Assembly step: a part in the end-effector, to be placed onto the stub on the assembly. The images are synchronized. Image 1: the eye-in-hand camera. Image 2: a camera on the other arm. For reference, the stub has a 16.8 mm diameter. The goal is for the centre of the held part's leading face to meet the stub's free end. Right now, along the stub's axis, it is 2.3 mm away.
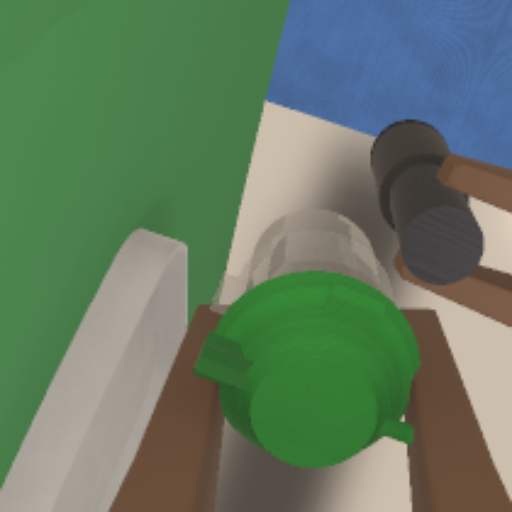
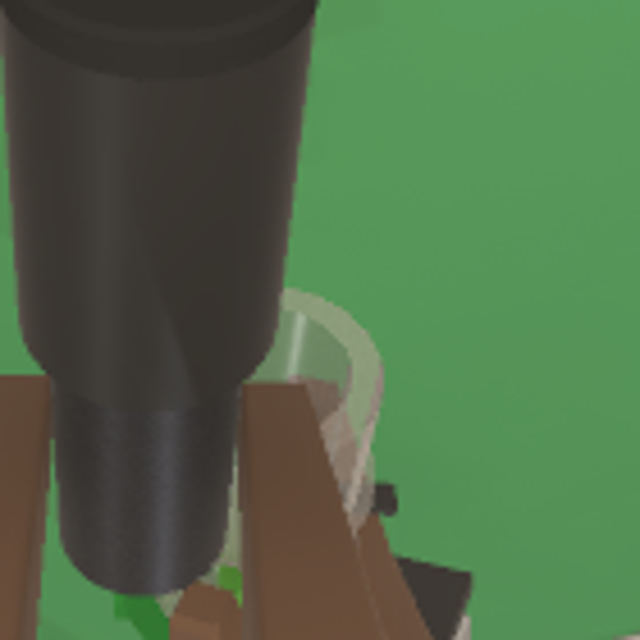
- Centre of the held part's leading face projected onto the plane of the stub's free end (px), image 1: (313, 263)

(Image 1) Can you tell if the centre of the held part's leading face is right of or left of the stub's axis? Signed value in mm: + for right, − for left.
-26.1
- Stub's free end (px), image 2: (142, 524)
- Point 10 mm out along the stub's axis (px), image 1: (449, 264)
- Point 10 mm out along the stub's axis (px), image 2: (141, 575)
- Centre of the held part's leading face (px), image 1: (313, 267)
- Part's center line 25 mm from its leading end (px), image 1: (313, 320)
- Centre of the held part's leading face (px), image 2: (274, 368)
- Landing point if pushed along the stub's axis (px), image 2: (275, 354)
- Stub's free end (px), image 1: (442, 246)

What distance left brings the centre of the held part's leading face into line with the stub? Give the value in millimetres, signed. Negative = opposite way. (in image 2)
12.2

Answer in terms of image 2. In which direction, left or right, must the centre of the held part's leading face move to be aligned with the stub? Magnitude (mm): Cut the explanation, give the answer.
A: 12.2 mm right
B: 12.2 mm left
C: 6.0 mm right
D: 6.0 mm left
B
